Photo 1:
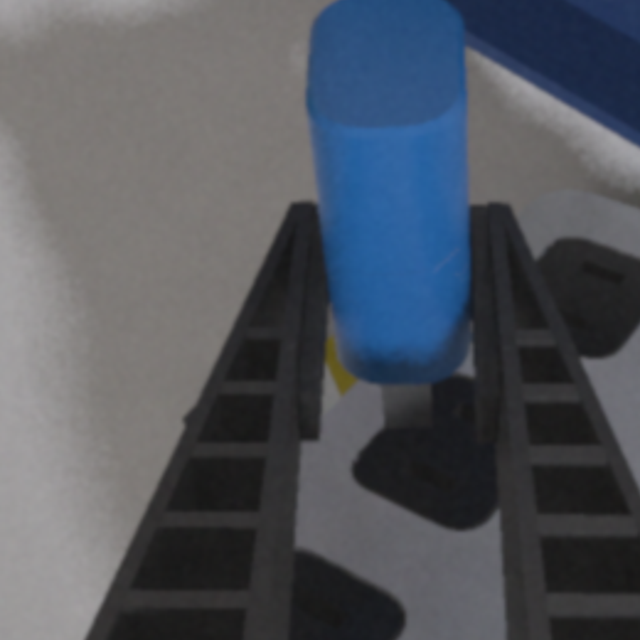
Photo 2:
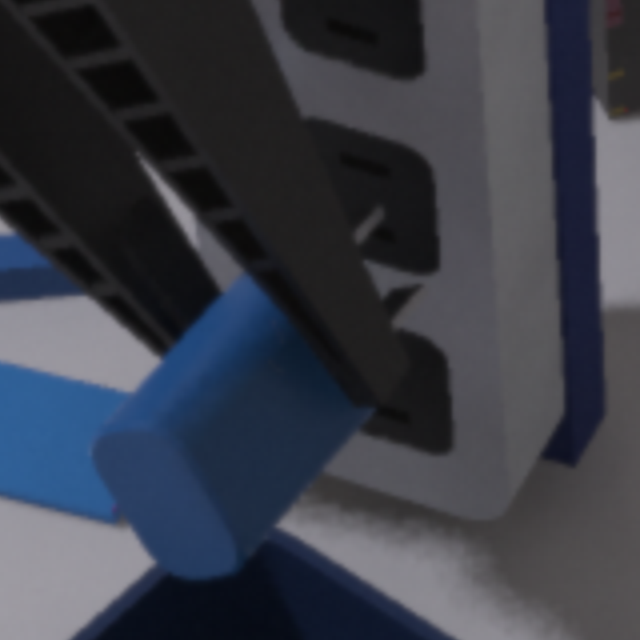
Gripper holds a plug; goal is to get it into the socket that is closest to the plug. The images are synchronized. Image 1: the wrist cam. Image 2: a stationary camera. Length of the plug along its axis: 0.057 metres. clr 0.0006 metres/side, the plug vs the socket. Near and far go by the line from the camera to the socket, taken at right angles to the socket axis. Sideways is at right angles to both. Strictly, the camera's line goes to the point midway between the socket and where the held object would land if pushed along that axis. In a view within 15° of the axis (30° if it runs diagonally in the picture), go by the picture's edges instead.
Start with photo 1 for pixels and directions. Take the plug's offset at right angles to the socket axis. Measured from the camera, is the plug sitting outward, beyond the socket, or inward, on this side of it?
Outward

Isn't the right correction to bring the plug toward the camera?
Yes

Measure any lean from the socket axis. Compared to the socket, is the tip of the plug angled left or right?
Right.

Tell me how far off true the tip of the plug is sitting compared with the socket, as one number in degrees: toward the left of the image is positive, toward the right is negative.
-2°

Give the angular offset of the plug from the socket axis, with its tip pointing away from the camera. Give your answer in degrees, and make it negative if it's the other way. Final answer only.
+9

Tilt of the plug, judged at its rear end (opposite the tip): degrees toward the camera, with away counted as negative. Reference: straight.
9°

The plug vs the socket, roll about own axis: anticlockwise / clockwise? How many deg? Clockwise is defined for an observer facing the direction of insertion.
anticlockwise, 33 degrees

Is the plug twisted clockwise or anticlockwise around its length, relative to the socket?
anticlockwise
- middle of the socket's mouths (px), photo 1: (455, 446)
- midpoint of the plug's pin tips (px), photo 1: (408, 386)
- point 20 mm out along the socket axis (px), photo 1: (456, 336)
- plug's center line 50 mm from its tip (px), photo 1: (389, 103)
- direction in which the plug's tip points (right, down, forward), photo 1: [0.05, 0.70, 0.71]
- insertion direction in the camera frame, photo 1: [0.02, 0.80, 0.60]
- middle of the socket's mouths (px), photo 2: (367, 197)
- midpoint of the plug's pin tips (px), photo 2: (389, 250)
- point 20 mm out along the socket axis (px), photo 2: (300, 299)
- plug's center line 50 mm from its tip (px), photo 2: (192, 473)
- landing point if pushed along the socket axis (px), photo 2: (415, 210)
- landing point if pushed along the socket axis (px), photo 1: (409, 427)

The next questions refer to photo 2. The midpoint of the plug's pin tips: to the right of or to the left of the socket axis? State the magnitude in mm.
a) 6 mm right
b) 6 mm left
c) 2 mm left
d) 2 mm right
a

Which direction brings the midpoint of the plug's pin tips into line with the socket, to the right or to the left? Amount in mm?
left, 6 mm
